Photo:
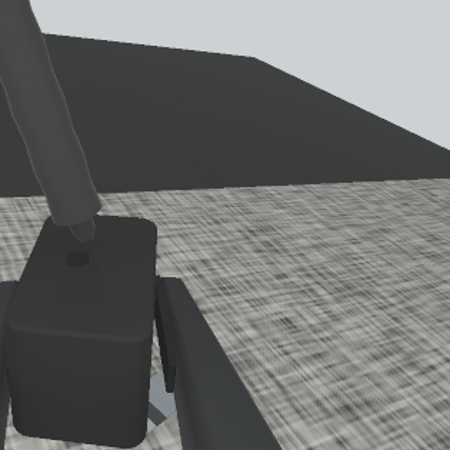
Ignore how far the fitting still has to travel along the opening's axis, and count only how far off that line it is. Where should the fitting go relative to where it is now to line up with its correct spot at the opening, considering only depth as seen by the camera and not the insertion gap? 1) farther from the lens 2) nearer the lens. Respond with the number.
2
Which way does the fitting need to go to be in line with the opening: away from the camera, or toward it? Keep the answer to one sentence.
It needs to go toward the camera.
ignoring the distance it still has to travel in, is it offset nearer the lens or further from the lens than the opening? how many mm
further from the lens, 3.1 mm
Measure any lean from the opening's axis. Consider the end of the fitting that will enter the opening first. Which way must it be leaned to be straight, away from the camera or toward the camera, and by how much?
Away from the camera, 5°
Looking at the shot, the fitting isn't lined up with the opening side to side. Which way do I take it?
Left
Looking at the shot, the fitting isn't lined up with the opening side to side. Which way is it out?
Right
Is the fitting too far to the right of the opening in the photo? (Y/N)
Y
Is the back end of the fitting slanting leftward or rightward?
It slants leftward.
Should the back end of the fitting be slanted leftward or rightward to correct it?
It should be slanted rightward.
